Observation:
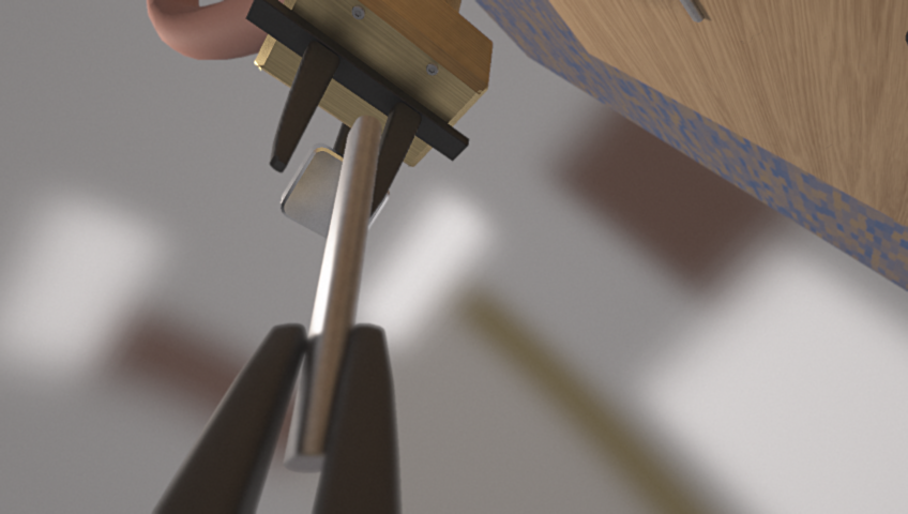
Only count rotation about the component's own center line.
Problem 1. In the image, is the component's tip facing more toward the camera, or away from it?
Away
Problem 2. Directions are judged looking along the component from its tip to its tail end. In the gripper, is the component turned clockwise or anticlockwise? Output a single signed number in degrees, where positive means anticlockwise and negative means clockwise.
32
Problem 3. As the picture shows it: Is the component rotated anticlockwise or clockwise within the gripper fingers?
Clockwise
